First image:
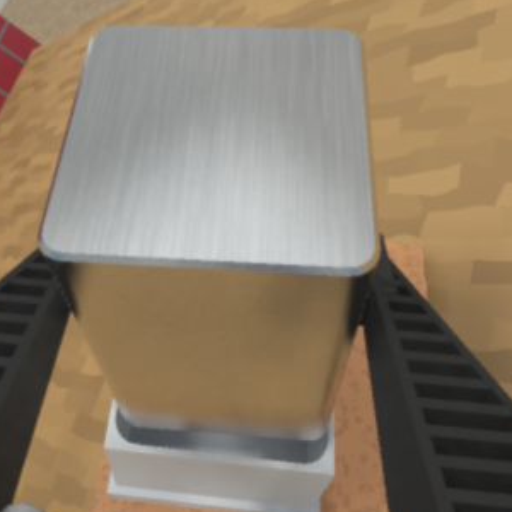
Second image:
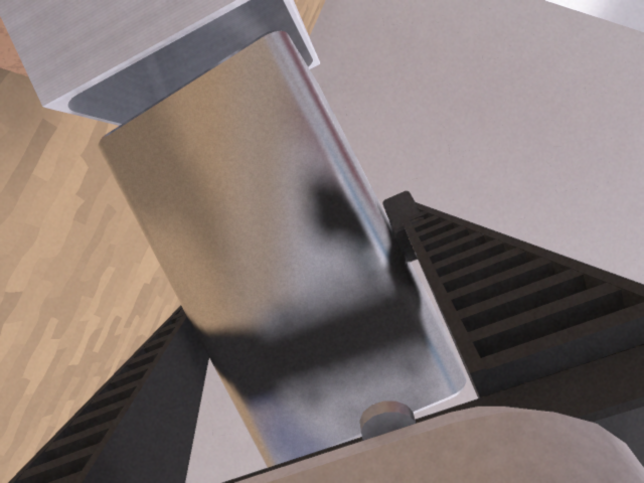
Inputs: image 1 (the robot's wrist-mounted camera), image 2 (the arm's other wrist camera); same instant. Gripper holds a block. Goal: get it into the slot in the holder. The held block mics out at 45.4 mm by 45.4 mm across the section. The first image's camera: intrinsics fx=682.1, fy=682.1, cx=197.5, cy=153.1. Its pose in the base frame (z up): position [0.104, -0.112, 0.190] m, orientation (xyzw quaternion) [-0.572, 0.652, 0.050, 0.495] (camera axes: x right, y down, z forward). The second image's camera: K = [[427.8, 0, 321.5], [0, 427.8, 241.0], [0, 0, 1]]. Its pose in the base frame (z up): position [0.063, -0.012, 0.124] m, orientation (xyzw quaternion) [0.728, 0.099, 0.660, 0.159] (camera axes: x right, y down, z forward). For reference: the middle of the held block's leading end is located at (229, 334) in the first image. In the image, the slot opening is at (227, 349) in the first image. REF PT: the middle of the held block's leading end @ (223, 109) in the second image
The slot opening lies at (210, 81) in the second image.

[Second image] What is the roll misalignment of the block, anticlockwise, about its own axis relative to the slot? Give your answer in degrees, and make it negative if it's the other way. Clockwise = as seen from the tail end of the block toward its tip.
1

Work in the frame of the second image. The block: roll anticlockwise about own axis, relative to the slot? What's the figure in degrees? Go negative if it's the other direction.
1

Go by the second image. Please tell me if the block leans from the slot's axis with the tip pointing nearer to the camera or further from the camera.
further

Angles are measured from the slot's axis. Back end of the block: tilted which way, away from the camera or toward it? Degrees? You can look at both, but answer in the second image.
Toward the camera, 3°

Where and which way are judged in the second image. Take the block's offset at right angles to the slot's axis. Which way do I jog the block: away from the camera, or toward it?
toward

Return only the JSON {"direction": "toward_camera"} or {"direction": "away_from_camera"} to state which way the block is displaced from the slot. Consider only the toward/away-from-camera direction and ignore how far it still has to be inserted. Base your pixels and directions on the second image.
{"direction": "away_from_camera"}

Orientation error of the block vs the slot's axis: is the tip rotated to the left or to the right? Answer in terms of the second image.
left

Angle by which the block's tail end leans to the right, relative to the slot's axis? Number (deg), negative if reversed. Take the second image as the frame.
4

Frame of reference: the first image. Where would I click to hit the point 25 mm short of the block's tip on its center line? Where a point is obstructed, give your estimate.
(225, 286)

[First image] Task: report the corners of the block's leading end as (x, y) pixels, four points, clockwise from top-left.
(150, 248), (321, 257), (324, 439), (123, 423)

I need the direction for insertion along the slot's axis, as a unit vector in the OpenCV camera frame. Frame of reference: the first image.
[-0.01, 0.63, 0.78]

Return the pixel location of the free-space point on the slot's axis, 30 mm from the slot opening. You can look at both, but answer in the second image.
(261, 196)

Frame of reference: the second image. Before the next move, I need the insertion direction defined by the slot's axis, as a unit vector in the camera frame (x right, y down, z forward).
[-0.40, -0.91, -0.06]

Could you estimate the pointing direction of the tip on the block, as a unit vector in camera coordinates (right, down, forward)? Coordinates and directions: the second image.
[-0.46, -0.89, -0.02]

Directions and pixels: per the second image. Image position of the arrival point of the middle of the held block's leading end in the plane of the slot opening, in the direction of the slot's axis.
(211, 82)

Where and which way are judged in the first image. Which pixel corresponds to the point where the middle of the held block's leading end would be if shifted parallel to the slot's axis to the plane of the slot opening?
(227, 346)

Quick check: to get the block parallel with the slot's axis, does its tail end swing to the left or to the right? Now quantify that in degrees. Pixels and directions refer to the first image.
4 degrees right

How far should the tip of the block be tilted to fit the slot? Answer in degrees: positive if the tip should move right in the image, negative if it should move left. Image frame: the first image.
-4°
